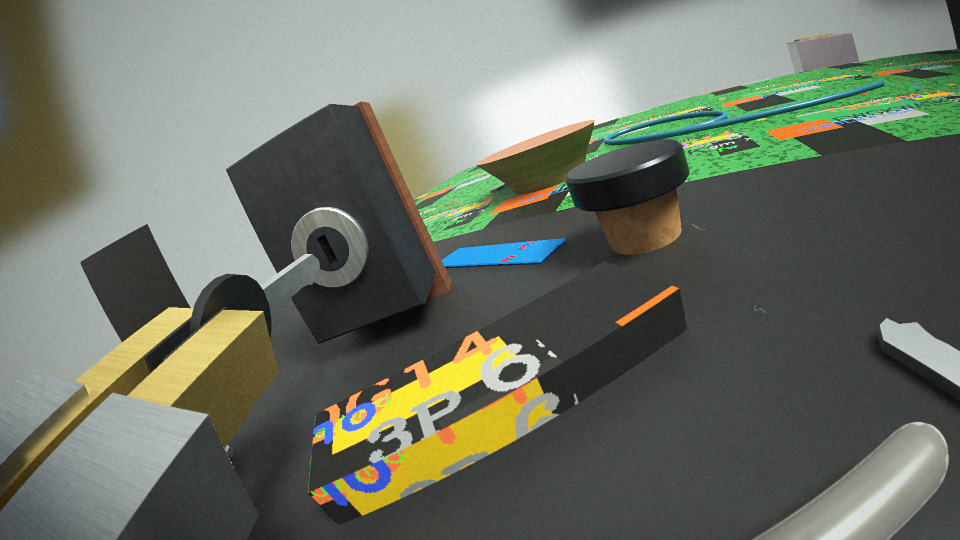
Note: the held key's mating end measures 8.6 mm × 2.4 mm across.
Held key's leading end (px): (316, 263)
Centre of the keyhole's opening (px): (327, 249)
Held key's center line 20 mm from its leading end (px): (279, 292)
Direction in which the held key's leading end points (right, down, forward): [0.17, -0.40, 0.90]
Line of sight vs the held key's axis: 40 degrees
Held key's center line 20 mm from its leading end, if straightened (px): (287, 289)
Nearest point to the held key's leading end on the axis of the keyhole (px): (321, 254)
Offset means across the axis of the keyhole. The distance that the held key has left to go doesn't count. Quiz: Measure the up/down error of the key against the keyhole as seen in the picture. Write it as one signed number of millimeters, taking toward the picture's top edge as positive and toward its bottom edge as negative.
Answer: -3 mm
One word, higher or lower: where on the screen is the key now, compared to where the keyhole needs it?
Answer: lower
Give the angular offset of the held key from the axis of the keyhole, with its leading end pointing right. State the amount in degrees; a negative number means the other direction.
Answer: +9
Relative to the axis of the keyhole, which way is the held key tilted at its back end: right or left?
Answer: Left
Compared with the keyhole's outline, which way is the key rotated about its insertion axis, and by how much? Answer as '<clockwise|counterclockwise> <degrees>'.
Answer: clockwise 22
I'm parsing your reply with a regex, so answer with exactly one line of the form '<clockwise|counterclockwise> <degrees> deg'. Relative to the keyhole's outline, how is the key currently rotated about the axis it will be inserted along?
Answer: clockwise 22 deg
